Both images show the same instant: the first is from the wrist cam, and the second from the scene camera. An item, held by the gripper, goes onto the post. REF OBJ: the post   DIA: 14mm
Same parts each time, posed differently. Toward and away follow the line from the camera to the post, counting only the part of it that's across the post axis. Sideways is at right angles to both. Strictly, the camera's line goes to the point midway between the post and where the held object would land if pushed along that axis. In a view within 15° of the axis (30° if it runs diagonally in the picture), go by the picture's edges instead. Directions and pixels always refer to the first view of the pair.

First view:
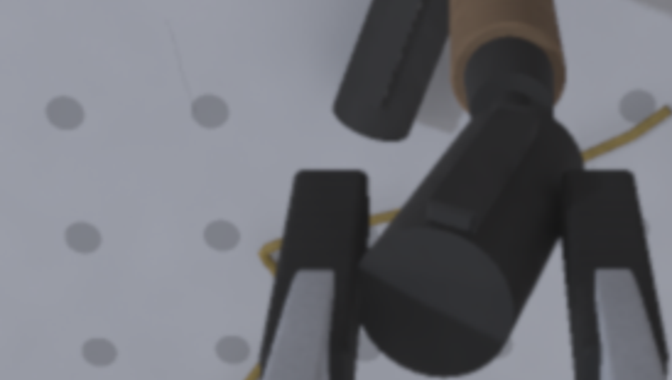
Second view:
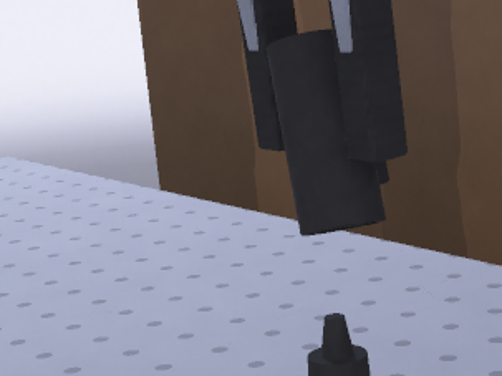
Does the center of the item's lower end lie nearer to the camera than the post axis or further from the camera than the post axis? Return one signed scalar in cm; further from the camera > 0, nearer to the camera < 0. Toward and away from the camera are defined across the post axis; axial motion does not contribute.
-0.43
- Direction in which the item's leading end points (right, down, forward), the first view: [0.24, -0.36, 0.90]

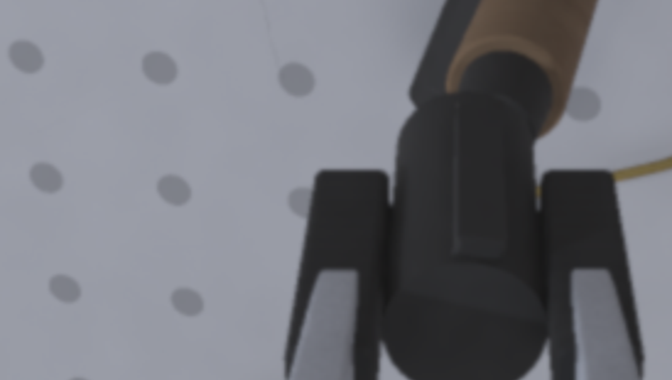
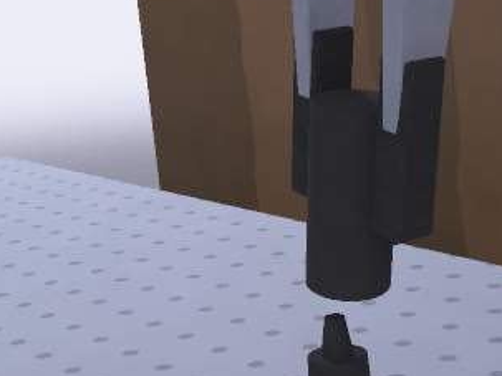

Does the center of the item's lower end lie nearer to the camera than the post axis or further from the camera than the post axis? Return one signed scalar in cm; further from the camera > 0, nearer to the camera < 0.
-0.43

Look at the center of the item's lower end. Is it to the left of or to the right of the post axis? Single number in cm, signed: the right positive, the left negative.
-0.23
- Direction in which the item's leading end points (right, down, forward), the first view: [-0.03, -0.50, 0.87]

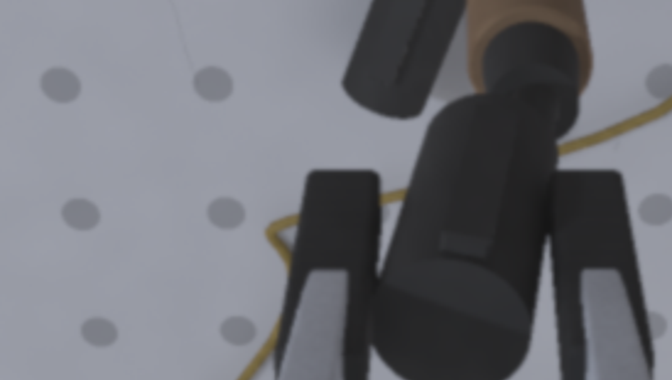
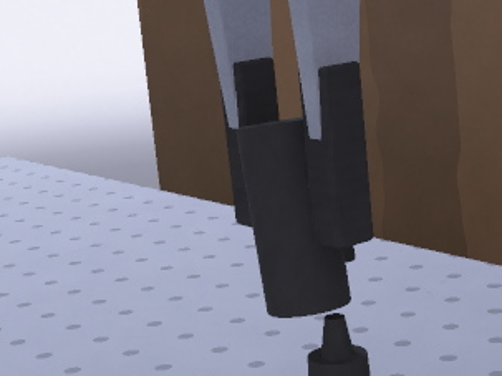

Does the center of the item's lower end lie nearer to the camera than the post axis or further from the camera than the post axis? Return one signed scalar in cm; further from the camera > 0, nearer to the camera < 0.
0.15

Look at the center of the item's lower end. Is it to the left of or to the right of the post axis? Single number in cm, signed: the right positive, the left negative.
-0.61
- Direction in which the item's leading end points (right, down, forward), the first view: [0.10, -0.48, 0.87]

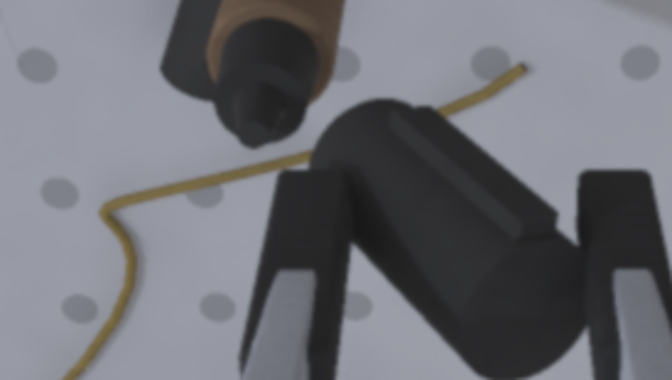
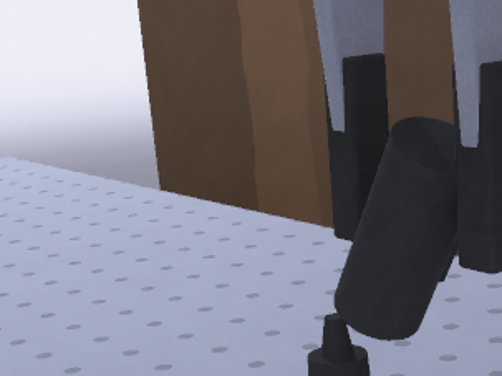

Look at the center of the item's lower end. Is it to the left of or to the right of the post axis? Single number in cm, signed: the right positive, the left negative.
1.54
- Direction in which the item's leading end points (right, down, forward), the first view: [-0.52, -0.42, 0.74]

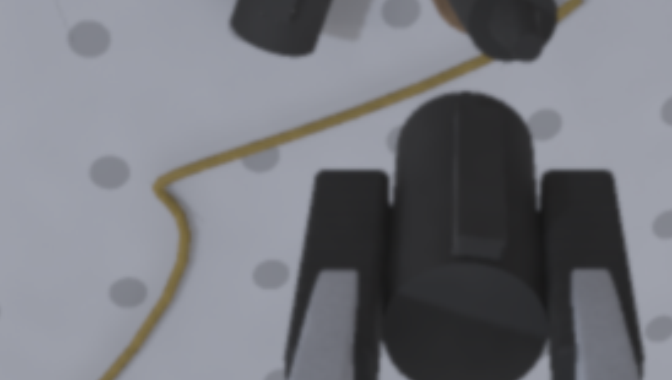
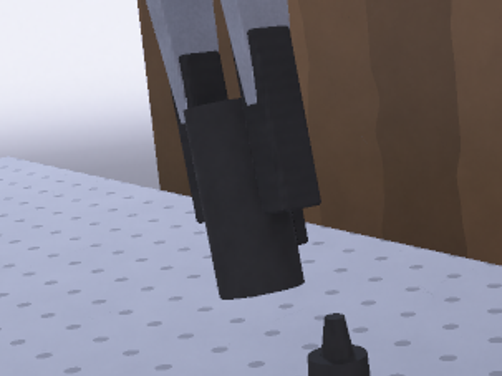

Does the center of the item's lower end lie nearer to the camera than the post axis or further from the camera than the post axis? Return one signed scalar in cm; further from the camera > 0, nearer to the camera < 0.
0.63

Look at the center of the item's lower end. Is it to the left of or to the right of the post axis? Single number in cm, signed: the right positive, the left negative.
-1.30
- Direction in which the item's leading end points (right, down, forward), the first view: [-0.03, -0.50, 0.87]

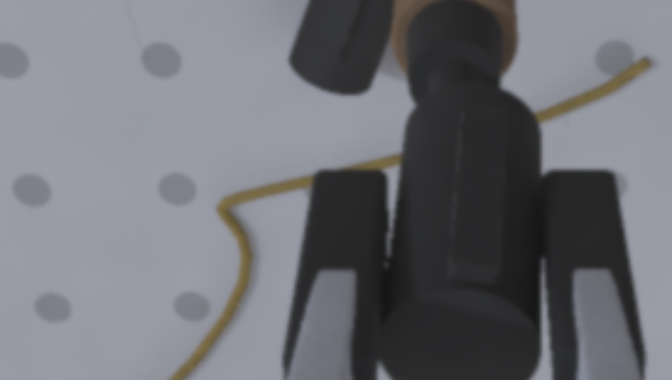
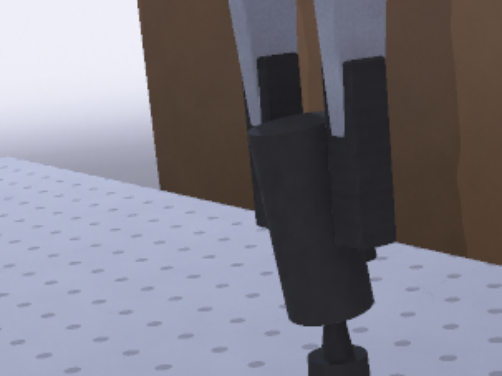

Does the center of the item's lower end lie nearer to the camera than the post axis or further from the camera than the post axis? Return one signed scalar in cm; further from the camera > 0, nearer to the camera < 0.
0.24

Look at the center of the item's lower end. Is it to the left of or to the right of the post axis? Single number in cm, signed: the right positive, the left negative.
0.25
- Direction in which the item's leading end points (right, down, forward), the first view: [0.01, -0.60, 0.80]
